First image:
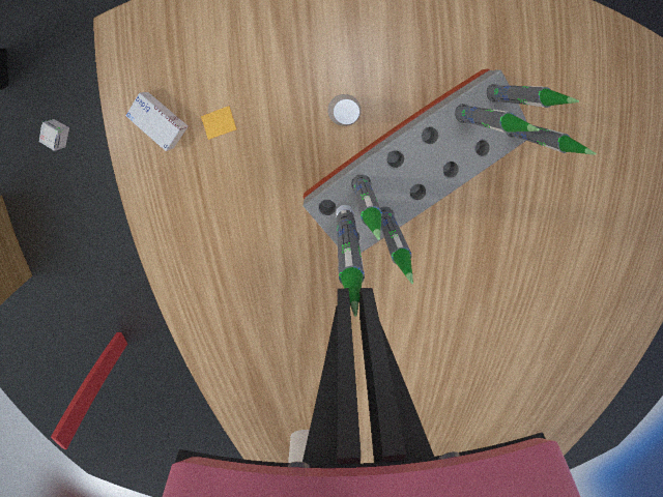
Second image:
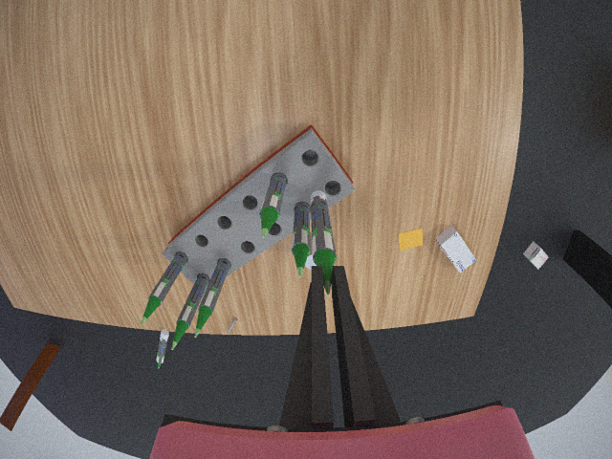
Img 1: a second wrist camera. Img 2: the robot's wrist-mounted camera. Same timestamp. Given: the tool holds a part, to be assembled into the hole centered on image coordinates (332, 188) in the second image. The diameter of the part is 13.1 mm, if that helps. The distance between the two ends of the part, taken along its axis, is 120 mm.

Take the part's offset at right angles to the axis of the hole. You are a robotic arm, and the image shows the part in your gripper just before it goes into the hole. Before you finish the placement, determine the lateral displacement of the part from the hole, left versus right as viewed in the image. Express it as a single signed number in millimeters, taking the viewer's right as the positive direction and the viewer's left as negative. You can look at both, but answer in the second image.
-13.5 mm
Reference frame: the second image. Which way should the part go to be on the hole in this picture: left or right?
right
